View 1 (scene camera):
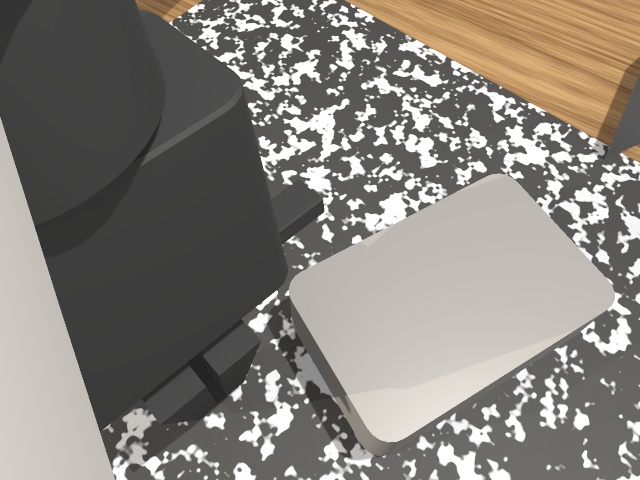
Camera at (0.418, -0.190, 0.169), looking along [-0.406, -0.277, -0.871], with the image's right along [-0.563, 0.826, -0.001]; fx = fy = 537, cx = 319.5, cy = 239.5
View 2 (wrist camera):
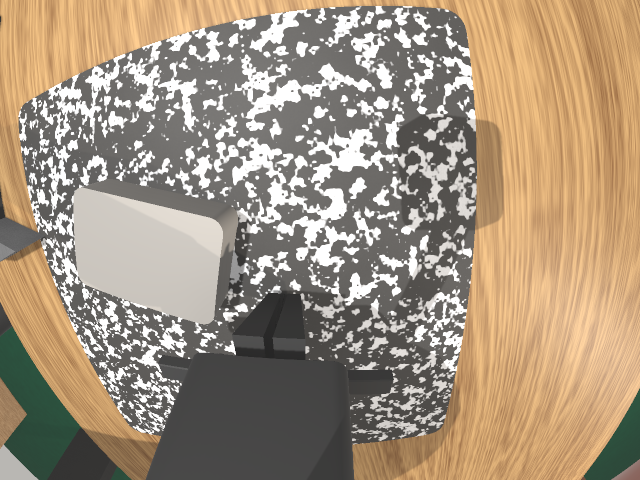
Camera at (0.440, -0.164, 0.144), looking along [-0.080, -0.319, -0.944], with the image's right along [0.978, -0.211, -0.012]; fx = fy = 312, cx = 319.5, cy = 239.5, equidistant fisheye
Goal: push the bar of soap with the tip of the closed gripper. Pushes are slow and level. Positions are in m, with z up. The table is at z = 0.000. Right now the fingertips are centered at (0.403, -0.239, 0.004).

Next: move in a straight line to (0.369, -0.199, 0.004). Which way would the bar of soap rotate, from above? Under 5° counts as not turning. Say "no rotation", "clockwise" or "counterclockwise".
counterclockwise
